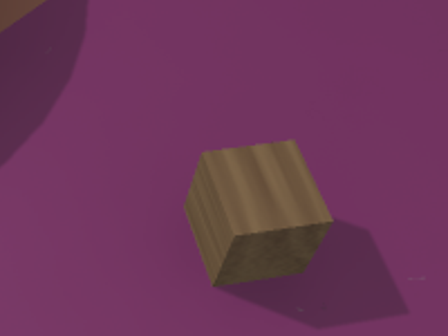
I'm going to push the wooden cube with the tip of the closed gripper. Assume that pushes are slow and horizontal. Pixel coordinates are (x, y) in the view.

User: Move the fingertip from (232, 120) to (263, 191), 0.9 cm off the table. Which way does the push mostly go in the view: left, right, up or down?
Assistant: down

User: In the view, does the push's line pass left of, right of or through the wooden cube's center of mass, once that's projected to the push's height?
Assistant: Right of it

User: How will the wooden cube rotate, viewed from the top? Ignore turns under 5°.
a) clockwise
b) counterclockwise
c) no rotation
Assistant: a
